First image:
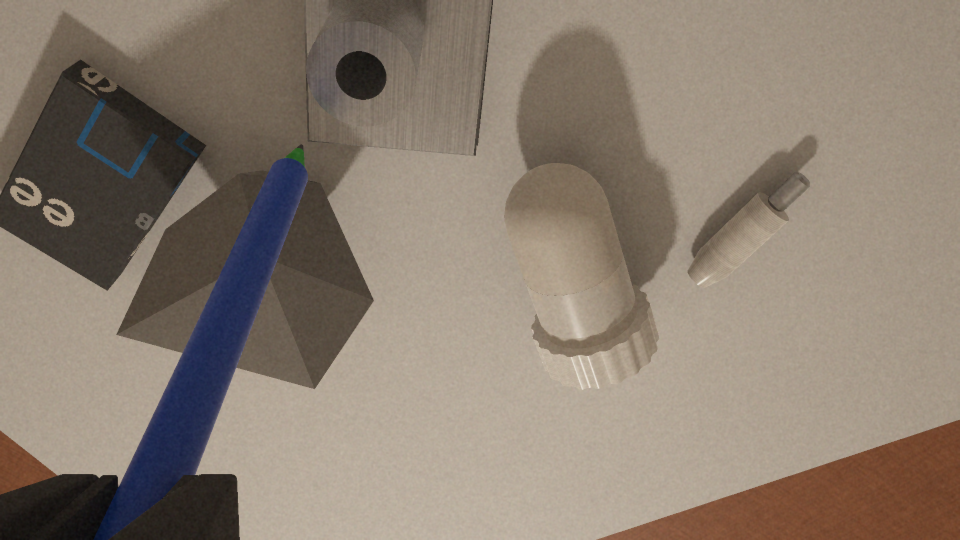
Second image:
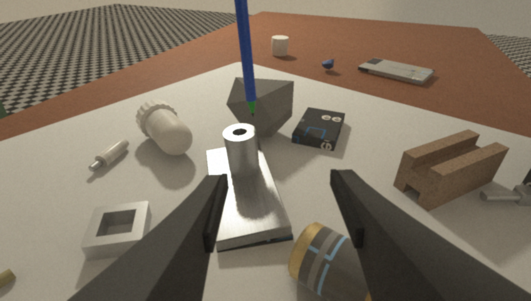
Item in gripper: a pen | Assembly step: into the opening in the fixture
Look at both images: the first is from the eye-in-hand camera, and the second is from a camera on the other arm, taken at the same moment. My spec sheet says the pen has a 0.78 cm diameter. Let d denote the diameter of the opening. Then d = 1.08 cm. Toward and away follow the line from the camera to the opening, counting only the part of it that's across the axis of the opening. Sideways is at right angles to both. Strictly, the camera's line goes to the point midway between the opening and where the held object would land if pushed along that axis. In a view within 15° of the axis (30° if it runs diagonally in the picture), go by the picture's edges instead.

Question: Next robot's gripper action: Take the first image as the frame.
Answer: Shift the pen 6 mm right and 20 mm closer to the camera. Then slide it straight in.

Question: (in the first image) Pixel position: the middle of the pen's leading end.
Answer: [301, 145]

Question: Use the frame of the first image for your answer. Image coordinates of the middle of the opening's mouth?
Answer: [361, 75]

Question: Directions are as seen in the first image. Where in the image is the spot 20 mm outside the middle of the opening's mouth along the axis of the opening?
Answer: [347, 114]

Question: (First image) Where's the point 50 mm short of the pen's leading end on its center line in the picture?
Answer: [246, 275]

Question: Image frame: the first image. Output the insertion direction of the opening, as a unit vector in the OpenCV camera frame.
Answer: [0.00, -0.56, 0.83]

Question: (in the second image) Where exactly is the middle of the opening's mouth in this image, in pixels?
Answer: [239, 131]

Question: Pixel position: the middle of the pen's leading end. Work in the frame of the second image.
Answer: [252, 116]

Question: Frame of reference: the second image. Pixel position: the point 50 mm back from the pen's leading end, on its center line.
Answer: [245, 48]

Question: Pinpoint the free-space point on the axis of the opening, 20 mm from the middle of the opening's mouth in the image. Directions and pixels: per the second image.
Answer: [236, 105]

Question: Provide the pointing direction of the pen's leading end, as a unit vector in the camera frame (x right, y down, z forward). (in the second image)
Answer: [0.07, 0.82, 0.56]

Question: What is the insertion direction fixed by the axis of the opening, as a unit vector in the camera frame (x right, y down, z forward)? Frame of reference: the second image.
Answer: [0.07, 0.82, 0.56]

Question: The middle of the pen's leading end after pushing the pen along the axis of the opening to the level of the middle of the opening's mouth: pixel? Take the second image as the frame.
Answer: [253, 117]

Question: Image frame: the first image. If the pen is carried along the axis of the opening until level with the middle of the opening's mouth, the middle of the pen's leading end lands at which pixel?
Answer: [302, 143]

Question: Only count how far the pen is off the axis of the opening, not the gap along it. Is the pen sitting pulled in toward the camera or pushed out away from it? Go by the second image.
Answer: Pushed out away from the camera, 18 mm.

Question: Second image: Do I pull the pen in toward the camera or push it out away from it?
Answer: Pull it in toward the camera, 18 mm.
